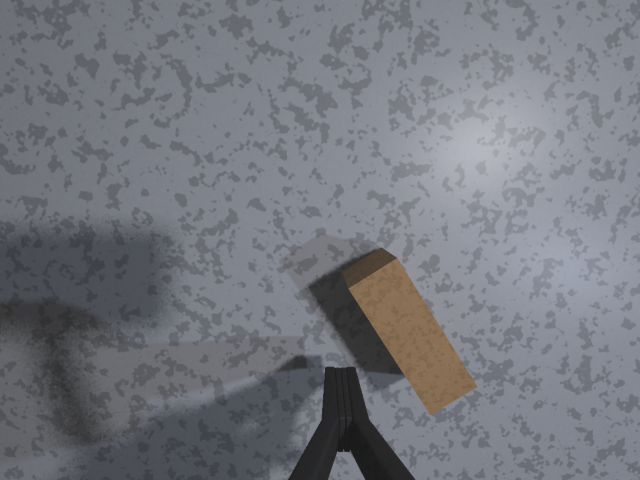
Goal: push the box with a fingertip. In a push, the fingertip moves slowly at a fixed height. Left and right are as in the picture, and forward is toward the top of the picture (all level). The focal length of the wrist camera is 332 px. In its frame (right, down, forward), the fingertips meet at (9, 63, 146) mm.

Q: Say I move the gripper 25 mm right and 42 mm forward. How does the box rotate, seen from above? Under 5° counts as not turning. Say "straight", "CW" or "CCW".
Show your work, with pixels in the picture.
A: The push goes from (339, 382) to (398, 288).
In the picture, it goes mostly up.
The center of mass is at (403, 324). Projected to the push's height, it's at (408, 331).
The push's line passes left of the center of mass.
Pushing up, left of the center of mass, turns it clockwise.
Answer: CW
